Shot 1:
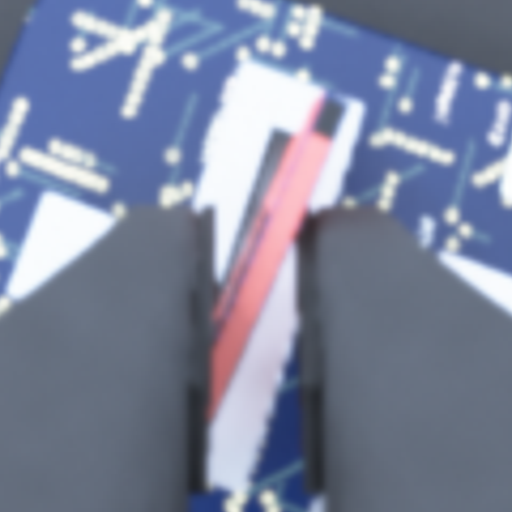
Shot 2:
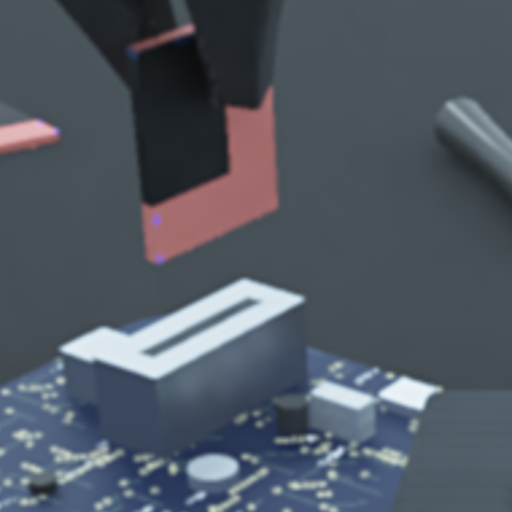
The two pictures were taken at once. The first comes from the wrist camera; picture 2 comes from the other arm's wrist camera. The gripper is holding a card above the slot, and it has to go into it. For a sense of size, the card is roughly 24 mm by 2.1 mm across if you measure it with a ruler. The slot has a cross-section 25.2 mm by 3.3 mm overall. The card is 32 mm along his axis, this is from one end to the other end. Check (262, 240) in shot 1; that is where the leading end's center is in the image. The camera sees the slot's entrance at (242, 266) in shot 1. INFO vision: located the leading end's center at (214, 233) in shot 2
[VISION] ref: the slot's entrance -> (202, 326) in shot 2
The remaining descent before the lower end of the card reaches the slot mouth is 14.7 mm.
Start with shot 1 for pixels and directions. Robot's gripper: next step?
Tilt the card's rear end 2° left and 6° up in the image, pivoting on its leading end. Roll it 6° counterclockwise, as seen from its rear end. Move the card 2 mm left and 1 mm down in the image. Then push it straight in.
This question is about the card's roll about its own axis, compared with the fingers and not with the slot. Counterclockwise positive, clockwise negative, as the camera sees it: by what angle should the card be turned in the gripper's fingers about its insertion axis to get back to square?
26°
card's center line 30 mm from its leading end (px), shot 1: (264, 265)
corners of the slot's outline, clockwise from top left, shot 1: (271, 123), (304, 135), (211, 420), (177, 406)
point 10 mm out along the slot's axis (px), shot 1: (237, 261)
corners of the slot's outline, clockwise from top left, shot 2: (136, 352), (247, 296), (264, 301), (153, 358)
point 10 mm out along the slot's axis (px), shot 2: (197, 265)
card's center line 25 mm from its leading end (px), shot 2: (202, 73)
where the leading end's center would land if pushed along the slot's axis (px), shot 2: (221, 324)
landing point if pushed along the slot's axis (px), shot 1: (268, 249)
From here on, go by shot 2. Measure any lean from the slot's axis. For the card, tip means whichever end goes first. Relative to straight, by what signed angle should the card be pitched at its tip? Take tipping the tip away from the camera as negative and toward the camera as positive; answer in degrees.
+6°
